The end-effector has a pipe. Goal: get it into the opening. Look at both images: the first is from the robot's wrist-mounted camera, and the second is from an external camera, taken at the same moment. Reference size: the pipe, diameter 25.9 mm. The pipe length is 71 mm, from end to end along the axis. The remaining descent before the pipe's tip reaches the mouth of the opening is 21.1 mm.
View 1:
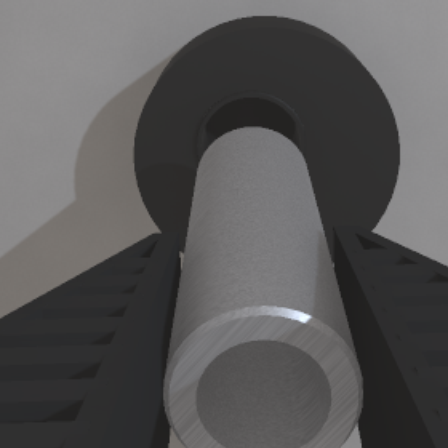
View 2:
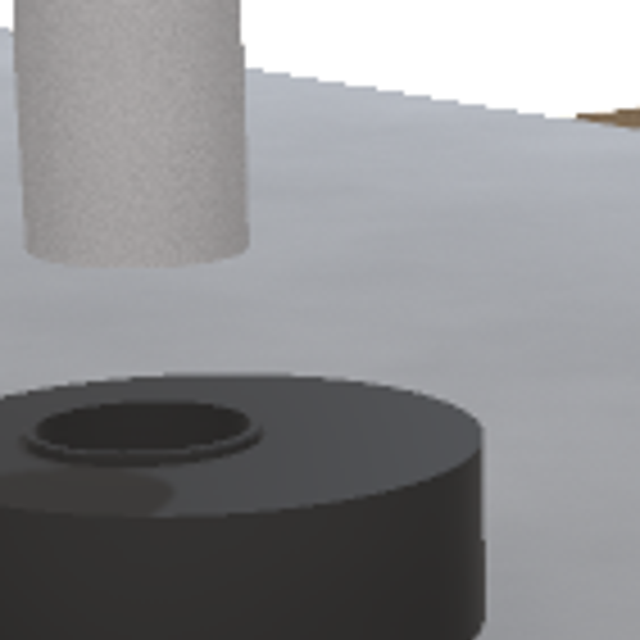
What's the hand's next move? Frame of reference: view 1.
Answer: Shift the pipe 1.2 mm toward the viewer. Then slide it straight in.

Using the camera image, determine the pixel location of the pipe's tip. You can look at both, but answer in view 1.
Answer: x=252, y=180

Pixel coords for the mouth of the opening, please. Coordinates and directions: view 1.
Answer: x=251, y=145

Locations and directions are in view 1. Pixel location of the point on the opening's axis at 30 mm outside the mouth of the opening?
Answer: x=252, y=190

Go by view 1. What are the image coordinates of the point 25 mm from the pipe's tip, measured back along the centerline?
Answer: x=255, y=230

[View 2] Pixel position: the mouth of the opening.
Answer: x=142, y=426

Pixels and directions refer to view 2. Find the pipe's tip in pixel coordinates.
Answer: x=137, y=246

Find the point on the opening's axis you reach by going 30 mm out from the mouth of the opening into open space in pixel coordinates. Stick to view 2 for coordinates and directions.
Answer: x=126, y=165

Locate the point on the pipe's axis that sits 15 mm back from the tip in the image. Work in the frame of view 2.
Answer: x=131, y=111

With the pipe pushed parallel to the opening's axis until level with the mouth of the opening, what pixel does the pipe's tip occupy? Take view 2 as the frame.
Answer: x=148, y=427

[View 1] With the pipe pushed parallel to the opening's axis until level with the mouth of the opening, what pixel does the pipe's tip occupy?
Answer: x=251, y=150

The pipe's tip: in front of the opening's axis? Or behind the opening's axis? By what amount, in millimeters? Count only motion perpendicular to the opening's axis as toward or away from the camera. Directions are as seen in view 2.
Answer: 1.0 mm in front

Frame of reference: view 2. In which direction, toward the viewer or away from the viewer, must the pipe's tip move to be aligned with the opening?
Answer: away
